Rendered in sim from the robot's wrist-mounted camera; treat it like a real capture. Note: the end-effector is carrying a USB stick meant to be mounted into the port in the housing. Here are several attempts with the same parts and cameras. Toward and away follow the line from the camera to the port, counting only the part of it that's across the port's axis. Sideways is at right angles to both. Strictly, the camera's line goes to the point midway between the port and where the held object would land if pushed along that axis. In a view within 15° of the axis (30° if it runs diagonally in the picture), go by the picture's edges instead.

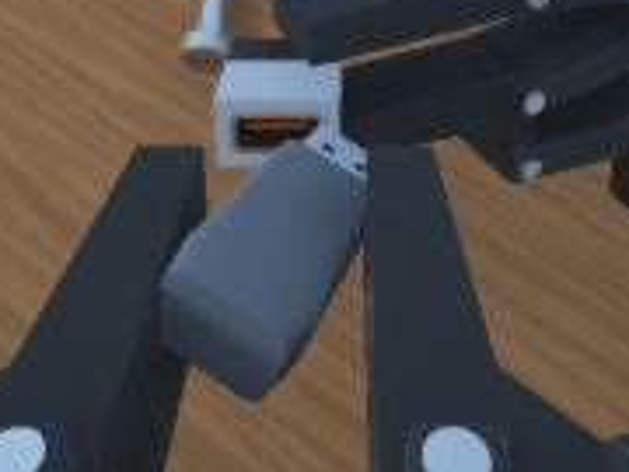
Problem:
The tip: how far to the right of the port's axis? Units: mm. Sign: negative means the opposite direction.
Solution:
+10.9
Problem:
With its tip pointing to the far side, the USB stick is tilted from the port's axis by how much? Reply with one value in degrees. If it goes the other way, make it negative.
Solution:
+10
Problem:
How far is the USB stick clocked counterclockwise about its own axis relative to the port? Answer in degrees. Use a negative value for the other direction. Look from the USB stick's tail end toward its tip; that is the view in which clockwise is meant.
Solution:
-25
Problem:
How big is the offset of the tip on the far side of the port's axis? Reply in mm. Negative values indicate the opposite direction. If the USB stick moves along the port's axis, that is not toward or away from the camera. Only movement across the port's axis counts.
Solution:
-1.1
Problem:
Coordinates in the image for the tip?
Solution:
(348, 156)
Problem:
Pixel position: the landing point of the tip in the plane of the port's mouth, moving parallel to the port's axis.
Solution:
(348, 132)
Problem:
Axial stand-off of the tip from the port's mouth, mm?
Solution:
6.5 mm

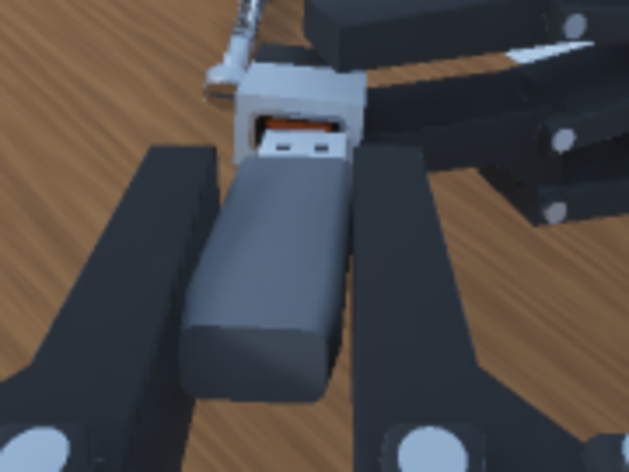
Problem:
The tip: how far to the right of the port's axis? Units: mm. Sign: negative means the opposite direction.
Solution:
+1.8
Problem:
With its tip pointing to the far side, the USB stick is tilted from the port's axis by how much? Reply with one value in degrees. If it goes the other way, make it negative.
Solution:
+1
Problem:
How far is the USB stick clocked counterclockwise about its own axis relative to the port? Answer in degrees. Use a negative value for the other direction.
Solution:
+4
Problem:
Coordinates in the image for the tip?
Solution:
(307, 145)
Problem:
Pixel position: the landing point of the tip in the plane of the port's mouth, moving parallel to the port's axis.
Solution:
(309, 136)
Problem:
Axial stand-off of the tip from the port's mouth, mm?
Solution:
2.8 mm

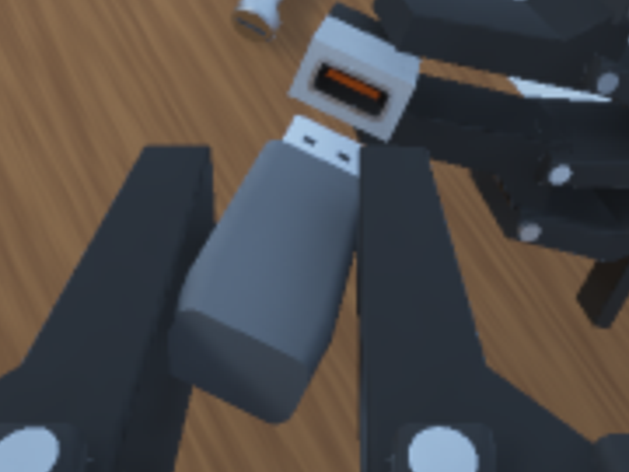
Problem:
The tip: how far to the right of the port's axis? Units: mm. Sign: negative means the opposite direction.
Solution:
0.0
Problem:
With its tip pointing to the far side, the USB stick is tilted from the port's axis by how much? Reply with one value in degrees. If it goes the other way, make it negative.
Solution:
0
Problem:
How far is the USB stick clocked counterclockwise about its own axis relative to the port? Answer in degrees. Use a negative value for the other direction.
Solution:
0
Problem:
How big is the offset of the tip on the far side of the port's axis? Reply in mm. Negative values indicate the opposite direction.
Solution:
0.0
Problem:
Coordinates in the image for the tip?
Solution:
(328, 143)
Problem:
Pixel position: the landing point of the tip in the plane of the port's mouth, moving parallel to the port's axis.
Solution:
(350, 90)
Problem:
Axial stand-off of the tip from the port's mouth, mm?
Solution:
20.0 mm

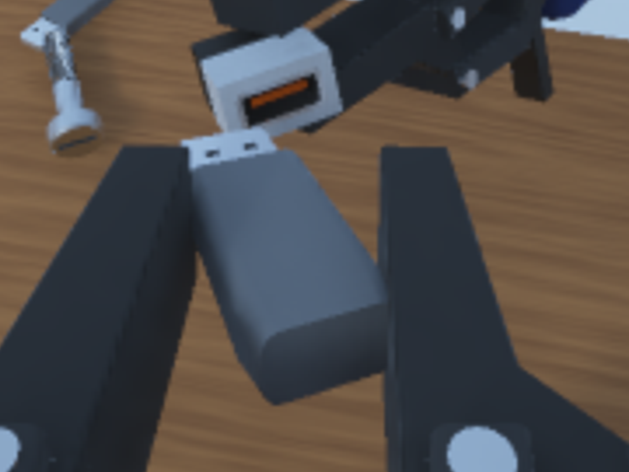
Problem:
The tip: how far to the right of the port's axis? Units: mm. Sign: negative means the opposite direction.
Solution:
-12.1
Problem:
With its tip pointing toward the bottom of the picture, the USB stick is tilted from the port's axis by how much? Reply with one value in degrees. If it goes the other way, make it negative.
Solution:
0
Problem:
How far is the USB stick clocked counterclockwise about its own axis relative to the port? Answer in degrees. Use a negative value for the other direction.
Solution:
-11
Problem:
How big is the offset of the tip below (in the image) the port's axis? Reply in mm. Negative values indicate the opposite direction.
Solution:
+1.4
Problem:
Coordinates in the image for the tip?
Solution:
(222, 147)
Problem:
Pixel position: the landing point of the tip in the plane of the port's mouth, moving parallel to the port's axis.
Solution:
(208, 120)
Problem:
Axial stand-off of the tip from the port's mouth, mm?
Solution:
10.0 mm

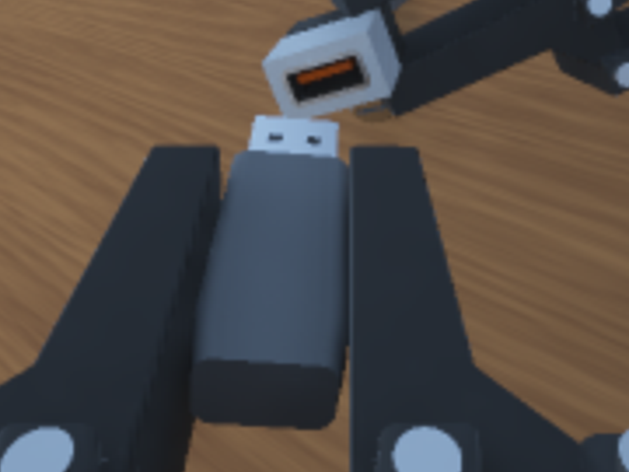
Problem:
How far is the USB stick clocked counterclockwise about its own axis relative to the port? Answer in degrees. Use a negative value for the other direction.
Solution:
-27
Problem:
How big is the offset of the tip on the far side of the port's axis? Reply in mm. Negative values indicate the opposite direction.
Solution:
+1.5
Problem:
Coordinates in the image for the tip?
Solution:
(296, 131)
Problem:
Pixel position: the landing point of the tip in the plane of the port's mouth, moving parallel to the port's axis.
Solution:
(321, 86)
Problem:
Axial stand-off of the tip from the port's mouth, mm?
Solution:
16.9 mm

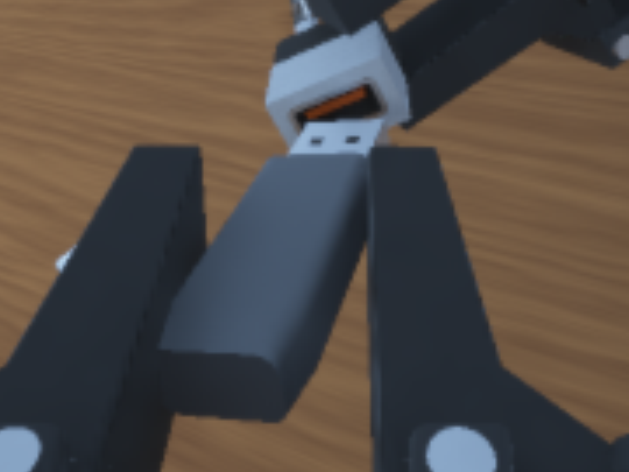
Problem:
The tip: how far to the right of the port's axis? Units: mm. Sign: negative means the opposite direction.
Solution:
+1.6
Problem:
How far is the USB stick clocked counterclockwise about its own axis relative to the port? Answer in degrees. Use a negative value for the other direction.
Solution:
-13
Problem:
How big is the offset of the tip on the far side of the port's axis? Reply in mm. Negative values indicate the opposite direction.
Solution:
+0.5
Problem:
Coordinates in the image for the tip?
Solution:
(348, 133)
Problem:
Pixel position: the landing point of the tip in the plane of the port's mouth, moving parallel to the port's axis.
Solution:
(348, 114)
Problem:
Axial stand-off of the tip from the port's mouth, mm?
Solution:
5.5 mm

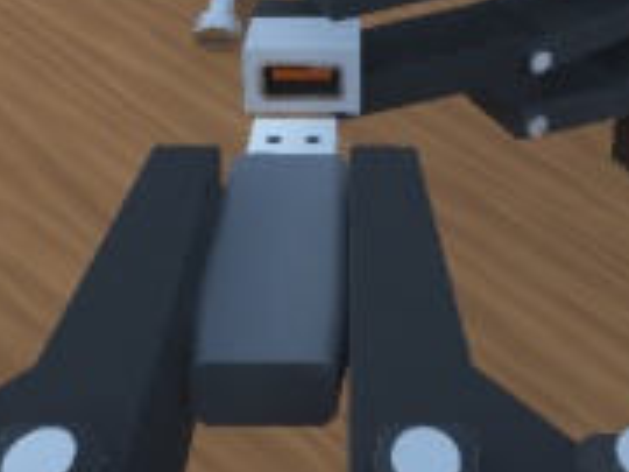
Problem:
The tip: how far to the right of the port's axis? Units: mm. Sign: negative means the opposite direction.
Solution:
0.0
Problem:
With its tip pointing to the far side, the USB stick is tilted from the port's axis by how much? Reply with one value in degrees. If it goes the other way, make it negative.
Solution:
0
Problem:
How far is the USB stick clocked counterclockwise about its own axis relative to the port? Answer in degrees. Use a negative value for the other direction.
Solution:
0
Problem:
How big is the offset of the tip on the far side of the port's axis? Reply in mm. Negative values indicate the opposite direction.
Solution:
0.0
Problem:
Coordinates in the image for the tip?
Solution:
(295, 131)
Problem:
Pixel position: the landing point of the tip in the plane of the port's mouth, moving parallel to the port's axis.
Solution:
(302, 81)
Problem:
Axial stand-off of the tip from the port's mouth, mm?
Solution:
15.4 mm

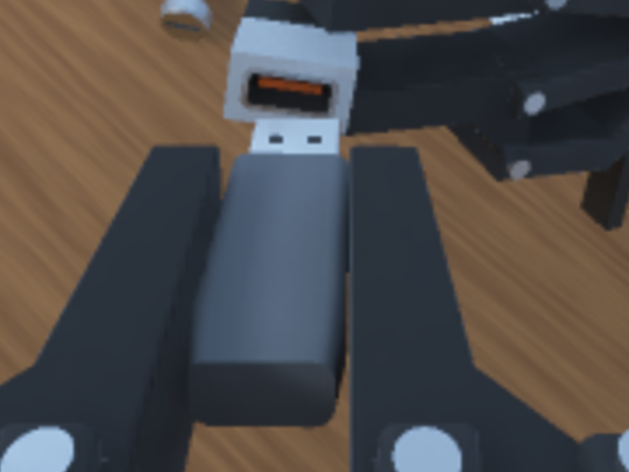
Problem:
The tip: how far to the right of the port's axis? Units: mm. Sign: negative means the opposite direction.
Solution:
+2.1
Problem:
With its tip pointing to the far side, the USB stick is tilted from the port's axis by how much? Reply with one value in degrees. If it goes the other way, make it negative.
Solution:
0
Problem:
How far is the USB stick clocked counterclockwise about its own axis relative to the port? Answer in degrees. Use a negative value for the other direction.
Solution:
+9
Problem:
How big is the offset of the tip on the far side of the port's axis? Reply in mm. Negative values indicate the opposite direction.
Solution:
+2.5
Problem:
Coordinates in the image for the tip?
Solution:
(298, 131)
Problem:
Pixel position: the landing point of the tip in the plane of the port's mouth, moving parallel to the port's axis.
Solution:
(301, 109)
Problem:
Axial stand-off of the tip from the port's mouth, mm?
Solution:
6.2 mm
